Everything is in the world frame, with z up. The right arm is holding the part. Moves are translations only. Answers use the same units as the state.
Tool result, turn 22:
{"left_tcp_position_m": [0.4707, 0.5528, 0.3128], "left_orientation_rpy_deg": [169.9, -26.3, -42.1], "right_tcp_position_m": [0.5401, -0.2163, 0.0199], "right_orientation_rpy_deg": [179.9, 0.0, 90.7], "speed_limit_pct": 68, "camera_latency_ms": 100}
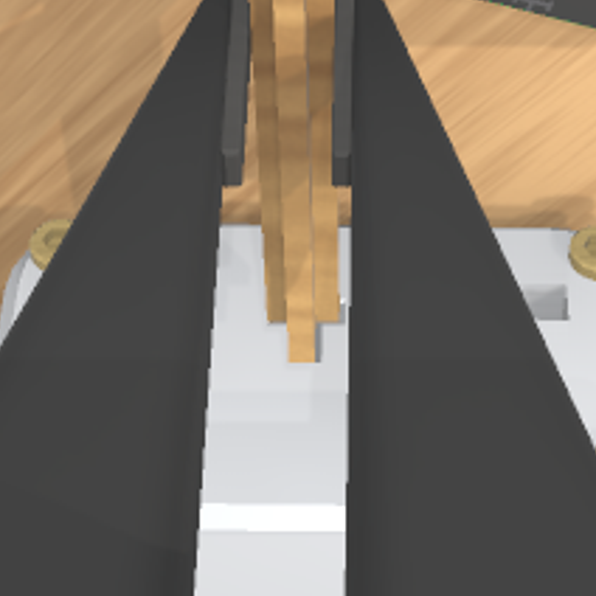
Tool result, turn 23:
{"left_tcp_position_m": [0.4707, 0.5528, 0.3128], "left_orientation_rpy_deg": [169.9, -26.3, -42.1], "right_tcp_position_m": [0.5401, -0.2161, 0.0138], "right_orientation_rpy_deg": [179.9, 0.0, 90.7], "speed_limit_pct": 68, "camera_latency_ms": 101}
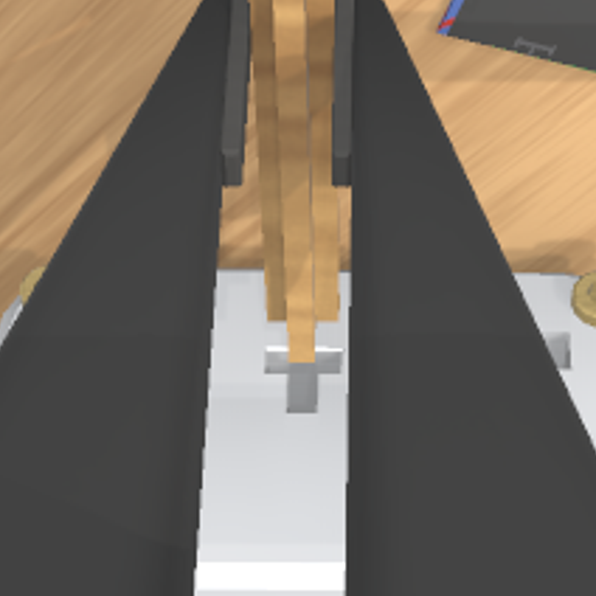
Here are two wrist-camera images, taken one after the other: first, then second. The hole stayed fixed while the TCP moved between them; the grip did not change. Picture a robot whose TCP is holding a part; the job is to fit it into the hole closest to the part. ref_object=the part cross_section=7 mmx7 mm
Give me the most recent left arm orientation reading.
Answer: [169.9, -26.3, -42.1]
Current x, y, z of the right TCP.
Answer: [0.5401, -0.2161, 0.0138]
